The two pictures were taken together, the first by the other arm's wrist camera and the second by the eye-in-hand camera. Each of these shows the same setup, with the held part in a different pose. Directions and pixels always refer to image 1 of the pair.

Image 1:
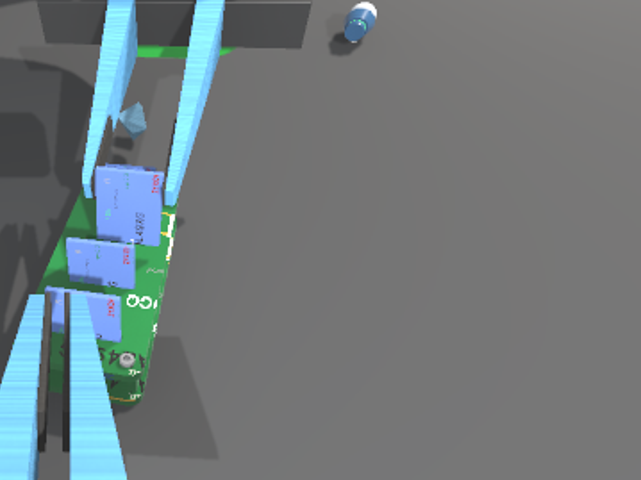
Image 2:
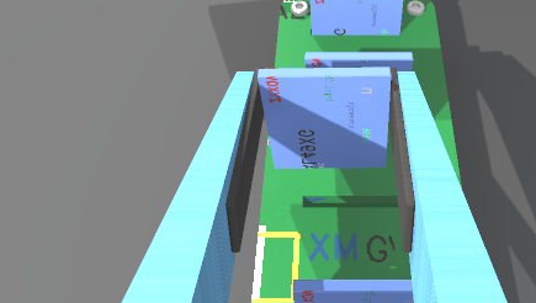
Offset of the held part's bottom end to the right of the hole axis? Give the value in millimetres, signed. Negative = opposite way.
5.0
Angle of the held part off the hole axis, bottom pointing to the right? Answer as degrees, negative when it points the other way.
-1
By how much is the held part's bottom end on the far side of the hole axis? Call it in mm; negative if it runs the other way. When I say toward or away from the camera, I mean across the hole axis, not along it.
-7.3
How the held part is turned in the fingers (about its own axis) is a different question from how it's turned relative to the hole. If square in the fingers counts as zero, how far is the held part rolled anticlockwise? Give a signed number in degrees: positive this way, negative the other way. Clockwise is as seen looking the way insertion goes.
0
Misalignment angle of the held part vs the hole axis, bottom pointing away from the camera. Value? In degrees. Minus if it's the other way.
0
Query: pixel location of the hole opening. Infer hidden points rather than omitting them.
[115, 239]
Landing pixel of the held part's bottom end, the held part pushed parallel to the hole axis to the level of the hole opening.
[128, 251]

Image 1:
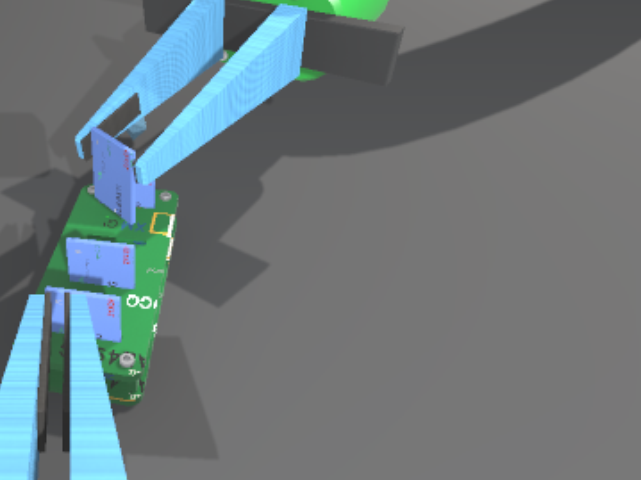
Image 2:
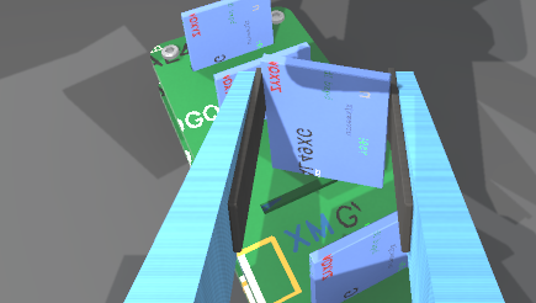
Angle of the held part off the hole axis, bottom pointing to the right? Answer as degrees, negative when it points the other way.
0
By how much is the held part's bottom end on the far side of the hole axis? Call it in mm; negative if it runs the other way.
5.7
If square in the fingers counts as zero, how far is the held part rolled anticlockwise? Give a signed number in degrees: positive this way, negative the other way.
-13
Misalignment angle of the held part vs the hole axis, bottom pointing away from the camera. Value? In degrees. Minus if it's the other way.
1
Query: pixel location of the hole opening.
[115, 239]
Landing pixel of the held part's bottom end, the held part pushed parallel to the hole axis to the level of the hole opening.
[115, 231]

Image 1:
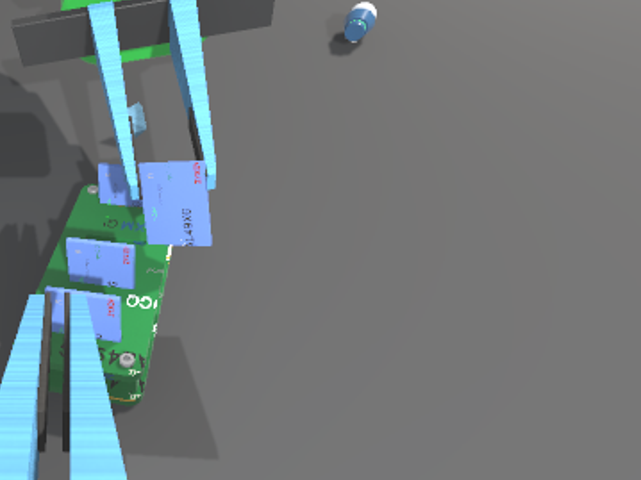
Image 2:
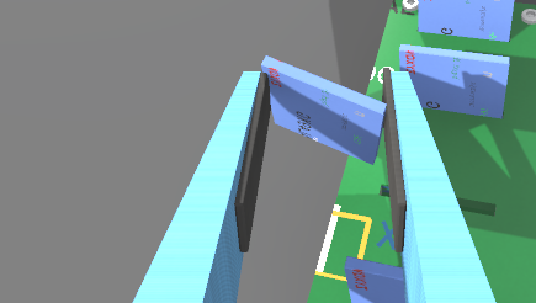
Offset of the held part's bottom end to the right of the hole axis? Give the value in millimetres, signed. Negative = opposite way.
24.6
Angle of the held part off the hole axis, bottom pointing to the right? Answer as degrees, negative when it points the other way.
8
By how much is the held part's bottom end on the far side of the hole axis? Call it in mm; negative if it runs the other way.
-9.8
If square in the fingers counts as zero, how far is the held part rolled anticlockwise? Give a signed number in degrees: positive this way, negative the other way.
-23
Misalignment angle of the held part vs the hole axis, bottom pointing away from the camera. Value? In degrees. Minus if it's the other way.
-16
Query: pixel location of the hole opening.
[115, 239]
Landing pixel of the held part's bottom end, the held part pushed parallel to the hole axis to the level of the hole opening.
[178, 257]

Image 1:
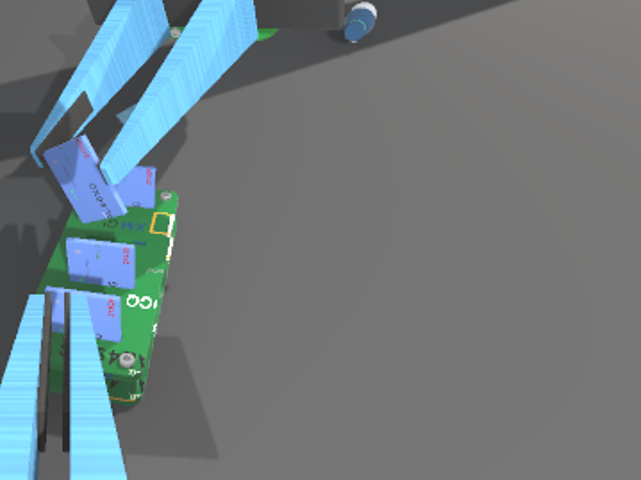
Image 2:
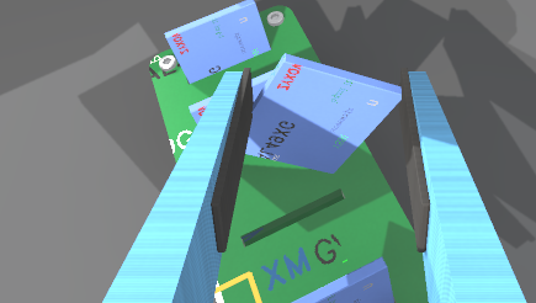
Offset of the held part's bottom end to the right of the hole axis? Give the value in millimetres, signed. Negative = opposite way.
-3.9
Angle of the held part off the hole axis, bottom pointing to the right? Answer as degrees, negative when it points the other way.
26
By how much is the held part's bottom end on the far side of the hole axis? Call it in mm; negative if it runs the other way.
-5.1
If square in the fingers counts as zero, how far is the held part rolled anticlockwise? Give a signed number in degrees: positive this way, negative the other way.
0
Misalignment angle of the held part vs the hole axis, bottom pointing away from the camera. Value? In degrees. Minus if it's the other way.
-20
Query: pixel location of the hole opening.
[115, 239]
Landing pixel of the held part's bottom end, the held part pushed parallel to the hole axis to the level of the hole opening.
[105, 248]
